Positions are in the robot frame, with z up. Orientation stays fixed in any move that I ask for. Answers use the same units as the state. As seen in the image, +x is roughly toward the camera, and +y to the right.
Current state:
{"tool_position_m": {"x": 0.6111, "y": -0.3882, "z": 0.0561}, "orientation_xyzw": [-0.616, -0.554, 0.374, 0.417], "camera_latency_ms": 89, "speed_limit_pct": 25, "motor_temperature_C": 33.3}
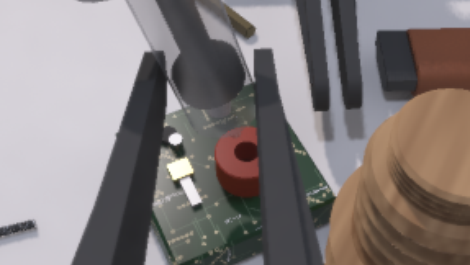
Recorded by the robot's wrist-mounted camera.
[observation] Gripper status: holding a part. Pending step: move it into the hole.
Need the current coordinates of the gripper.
{"x": 0.6111, "y": -0.3882, "z": 0.0561}
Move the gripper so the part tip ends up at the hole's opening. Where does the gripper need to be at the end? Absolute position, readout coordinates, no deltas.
{"x": 0.6092, "y": -0.3850, "z": 0.0442}
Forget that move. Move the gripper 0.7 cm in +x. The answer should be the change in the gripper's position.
{"x": 0.0070, "y": 0.0000, "z": 0.0000}
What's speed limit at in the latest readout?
25%
